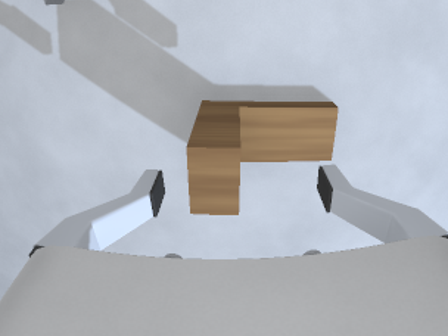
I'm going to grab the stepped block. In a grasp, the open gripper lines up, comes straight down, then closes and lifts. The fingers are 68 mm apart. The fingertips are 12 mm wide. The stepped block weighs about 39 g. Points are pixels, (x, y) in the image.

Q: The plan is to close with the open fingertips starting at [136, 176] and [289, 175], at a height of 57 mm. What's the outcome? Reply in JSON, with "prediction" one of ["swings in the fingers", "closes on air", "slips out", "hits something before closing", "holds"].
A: {"prediction": "holds"}
